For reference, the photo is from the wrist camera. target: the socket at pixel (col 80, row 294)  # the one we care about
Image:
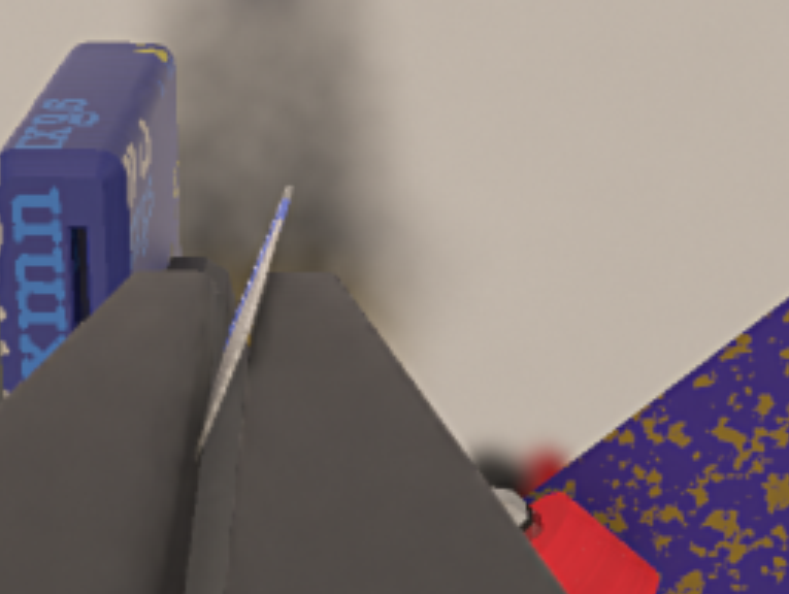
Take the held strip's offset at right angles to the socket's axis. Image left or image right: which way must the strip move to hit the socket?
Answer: Image left
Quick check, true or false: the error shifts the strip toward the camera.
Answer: True
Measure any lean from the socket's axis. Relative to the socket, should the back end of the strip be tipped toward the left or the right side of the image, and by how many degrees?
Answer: Toward the right side, 3 degrees
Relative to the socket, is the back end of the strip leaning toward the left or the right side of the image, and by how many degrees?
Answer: Toward the left side, 3 degrees
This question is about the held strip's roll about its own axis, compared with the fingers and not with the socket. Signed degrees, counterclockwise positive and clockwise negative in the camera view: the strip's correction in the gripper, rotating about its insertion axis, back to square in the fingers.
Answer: 21°
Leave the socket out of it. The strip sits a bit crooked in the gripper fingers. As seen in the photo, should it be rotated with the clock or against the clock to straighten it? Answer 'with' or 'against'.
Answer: against
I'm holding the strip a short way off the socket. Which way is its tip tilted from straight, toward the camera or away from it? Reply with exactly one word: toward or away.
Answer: away
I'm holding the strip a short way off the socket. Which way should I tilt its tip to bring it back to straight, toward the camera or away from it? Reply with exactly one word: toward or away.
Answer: toward
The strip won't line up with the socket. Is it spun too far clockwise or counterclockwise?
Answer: It's spun 21° too far clockwise.
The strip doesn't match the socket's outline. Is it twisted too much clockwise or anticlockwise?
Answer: clockwise
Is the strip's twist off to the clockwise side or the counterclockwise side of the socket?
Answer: clockwise
